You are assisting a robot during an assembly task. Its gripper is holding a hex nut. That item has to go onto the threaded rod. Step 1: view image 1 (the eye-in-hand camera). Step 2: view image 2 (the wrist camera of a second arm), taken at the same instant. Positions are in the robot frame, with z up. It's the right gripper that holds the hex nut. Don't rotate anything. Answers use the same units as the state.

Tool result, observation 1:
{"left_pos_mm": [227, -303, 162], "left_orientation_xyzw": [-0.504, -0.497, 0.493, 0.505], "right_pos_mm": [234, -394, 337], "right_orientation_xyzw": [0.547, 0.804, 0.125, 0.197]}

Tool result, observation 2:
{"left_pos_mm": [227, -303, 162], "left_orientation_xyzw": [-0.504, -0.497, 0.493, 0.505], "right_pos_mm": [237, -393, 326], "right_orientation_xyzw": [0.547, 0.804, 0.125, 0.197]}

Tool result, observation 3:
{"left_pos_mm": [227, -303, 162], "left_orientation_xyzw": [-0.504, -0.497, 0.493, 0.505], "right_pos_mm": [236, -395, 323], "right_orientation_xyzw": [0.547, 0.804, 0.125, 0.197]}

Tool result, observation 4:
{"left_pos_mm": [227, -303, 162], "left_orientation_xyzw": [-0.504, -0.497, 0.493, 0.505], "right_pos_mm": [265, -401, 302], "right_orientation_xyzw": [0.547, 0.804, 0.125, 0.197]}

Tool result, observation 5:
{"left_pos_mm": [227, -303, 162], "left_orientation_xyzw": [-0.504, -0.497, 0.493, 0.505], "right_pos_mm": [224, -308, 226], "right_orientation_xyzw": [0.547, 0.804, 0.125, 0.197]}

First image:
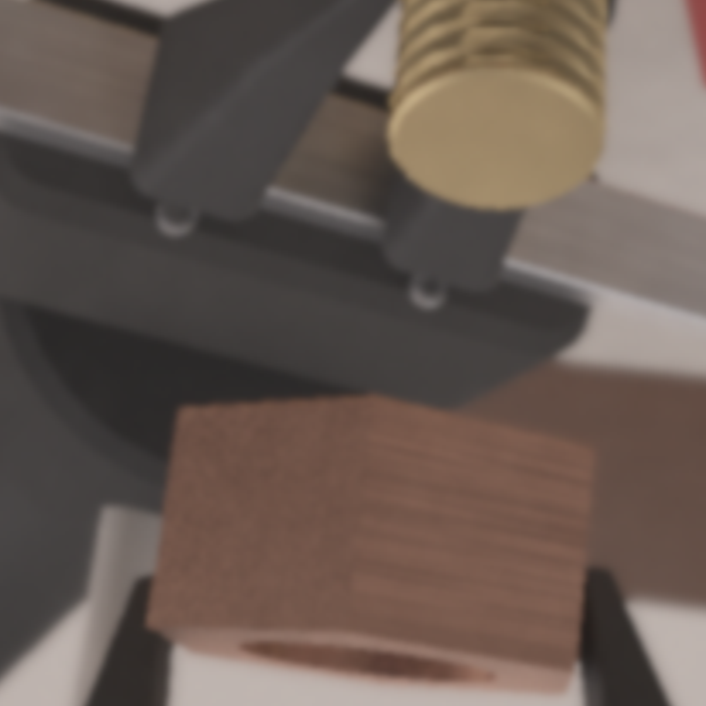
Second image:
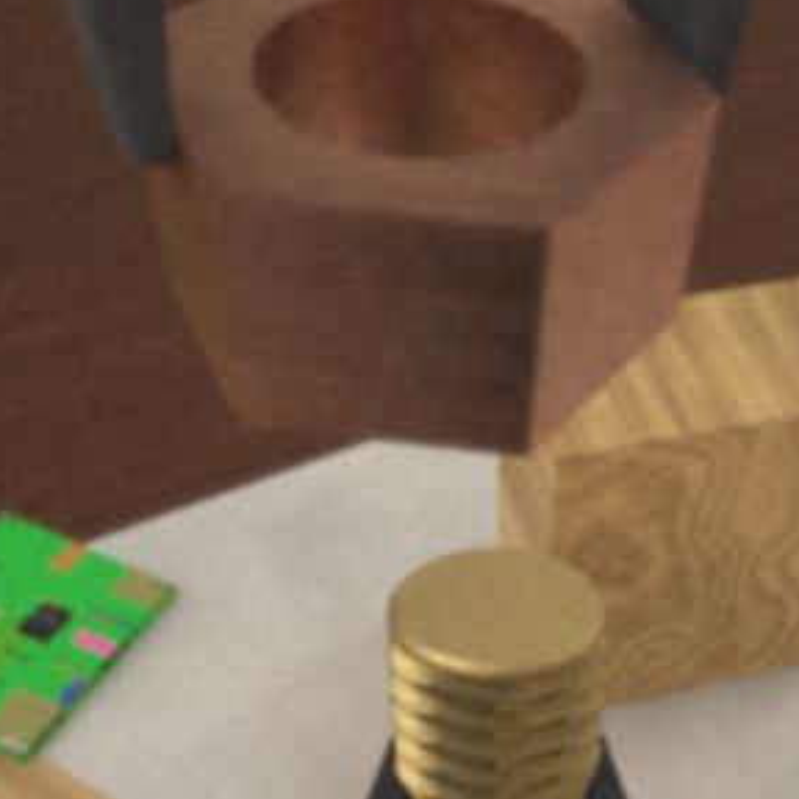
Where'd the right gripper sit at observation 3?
[236, -395, 323]
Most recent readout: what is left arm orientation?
[-0.504, -0.497, 0.493, 0.505]
